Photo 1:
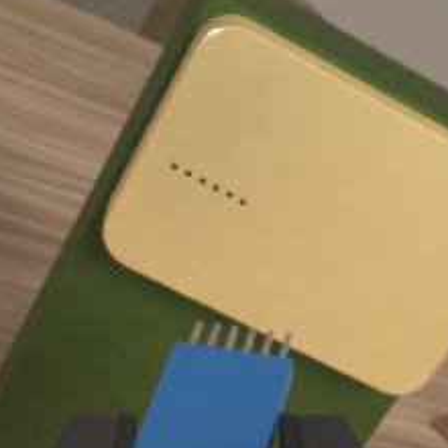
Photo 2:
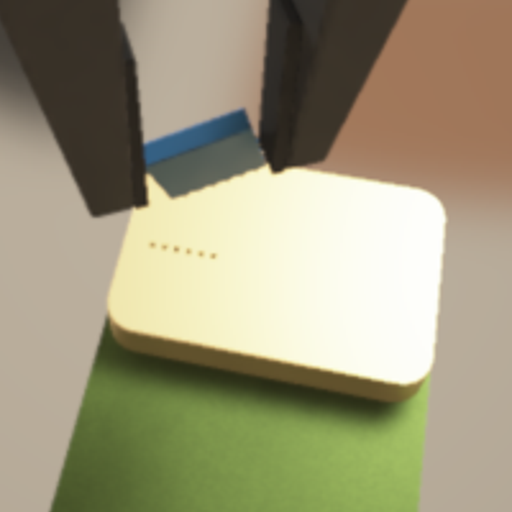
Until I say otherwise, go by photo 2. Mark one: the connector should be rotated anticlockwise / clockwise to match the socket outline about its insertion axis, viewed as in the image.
clockwise
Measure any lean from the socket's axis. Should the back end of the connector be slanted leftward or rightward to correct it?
It should be slanted rightward.
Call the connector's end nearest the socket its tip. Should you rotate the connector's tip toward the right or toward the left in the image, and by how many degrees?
Toward the left, 9.2°
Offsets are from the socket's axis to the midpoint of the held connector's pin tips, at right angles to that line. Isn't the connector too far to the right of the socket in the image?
Yes
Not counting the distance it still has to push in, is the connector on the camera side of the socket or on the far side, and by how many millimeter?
On the camera side, 7.0 mm.
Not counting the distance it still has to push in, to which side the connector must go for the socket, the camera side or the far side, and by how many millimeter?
To the far side, 7.0 mm.
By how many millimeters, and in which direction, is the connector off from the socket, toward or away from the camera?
7.0 mm toward the camera
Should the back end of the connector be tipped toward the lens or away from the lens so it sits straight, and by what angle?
Away from the lens, 19.5°
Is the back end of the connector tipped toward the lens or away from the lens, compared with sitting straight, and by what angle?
Toward the lens, 19.5°
